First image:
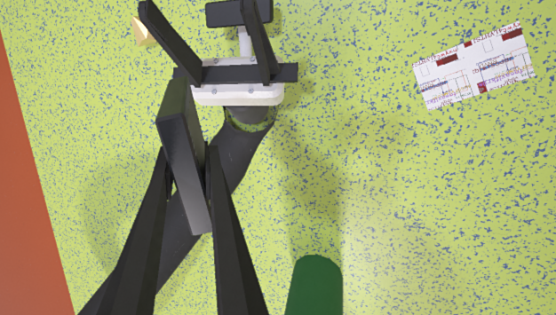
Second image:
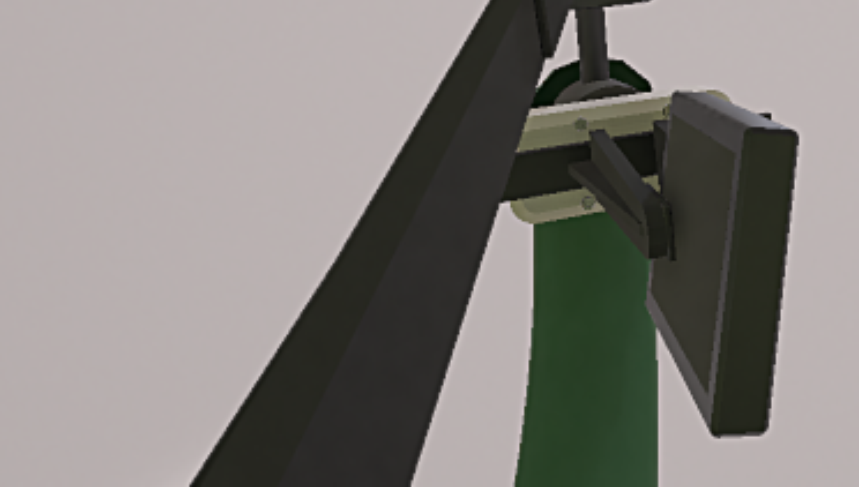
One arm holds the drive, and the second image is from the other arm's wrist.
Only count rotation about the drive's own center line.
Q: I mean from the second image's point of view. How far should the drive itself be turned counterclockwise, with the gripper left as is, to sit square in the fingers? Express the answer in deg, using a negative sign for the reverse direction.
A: +13
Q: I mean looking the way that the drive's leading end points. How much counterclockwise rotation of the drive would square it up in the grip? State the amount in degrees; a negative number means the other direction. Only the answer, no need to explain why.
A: -13
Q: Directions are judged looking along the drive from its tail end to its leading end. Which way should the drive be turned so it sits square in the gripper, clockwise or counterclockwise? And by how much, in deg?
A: clockwise, 13°
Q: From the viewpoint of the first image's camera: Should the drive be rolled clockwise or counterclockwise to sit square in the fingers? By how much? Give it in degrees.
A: clockwise, 13°
